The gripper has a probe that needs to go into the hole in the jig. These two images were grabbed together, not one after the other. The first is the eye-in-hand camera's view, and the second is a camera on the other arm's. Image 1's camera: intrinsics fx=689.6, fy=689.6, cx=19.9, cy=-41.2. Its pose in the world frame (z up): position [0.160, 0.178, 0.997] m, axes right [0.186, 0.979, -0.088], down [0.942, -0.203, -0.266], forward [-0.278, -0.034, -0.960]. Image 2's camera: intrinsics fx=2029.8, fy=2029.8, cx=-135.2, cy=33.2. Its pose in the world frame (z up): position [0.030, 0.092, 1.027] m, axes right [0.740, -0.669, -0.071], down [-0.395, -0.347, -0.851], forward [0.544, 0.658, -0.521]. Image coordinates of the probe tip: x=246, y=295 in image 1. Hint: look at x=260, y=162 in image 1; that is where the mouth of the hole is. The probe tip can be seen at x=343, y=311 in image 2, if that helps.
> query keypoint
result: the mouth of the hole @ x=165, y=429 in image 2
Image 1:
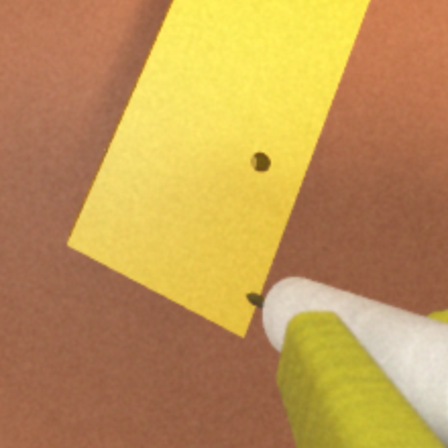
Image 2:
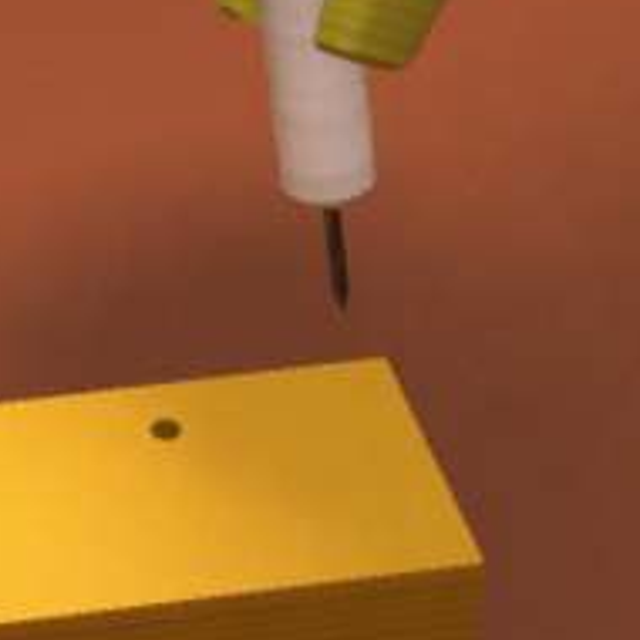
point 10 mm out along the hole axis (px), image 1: x=275, y=163
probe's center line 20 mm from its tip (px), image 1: x=309, y=323
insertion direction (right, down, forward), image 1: [0.09, 0.27, 0.96]
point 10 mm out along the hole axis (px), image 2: x=166, y=364
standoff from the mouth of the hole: 13 mm
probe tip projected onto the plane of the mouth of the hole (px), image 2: x=337, y=394
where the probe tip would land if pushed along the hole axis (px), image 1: x=229, y=280
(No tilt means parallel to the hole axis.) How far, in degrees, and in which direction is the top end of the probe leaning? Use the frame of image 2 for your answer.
8° to the left
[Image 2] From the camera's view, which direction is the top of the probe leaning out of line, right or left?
Left
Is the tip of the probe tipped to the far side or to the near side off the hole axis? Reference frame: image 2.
near side
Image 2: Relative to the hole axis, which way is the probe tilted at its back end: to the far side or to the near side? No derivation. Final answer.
far side
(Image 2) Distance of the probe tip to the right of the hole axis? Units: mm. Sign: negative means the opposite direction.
20
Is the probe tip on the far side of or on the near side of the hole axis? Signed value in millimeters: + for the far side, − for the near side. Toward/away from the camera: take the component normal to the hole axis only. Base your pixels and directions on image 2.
8
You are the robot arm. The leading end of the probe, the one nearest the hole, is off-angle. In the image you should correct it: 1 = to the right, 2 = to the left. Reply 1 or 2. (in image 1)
1
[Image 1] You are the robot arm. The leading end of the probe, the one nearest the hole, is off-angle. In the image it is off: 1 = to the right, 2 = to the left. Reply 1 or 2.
2
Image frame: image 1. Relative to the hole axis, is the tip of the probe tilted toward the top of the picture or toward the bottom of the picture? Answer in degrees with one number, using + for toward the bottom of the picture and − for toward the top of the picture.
1
